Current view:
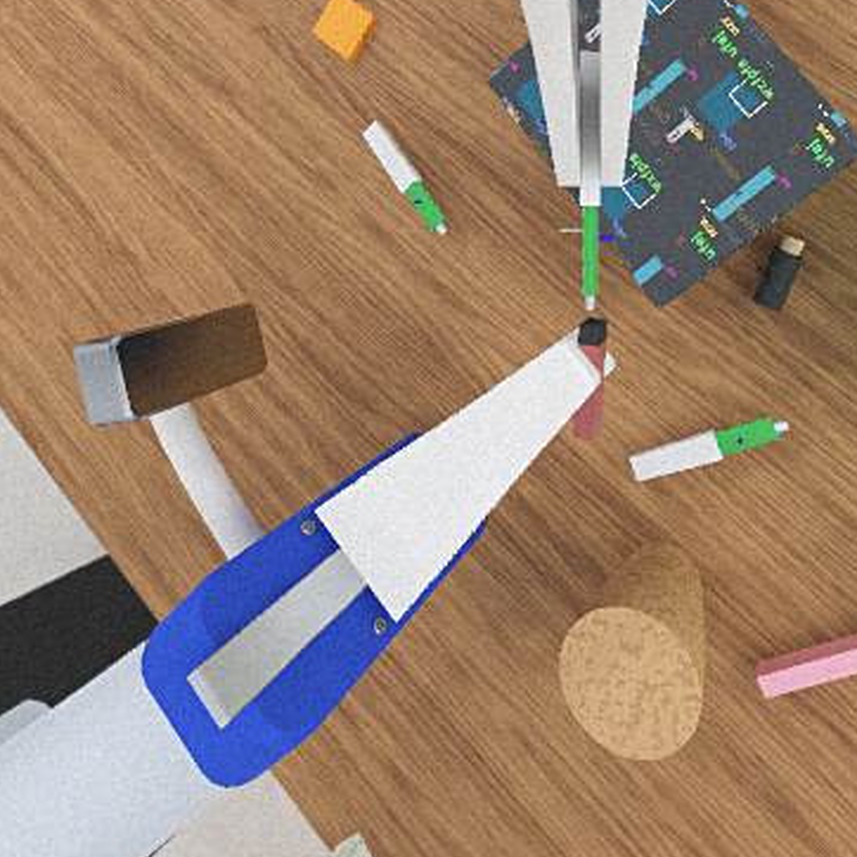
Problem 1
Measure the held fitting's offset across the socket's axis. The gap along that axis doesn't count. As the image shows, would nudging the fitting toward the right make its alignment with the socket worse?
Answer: No
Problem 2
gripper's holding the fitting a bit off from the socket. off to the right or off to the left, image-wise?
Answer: to the left
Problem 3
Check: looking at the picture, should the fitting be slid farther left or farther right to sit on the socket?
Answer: Farther right
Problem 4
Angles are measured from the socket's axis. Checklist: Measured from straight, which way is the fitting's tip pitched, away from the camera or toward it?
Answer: The tip is pitched 5.3° away from the camera.
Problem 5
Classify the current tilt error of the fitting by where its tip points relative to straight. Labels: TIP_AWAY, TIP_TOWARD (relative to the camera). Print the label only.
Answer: TIP_AWAY
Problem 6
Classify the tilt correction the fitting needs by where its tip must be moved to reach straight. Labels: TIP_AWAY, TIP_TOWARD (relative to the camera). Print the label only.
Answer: TIP_TOWARD
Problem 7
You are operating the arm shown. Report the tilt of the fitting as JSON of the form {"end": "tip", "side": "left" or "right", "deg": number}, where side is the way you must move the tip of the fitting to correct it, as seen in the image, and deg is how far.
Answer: {"end": "tip", "side": "left", "deg": 2.7}
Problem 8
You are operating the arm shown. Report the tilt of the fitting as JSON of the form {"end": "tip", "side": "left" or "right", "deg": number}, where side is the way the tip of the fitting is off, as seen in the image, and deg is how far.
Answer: {"end": "tip", "side": "right", "deg": 2.7}
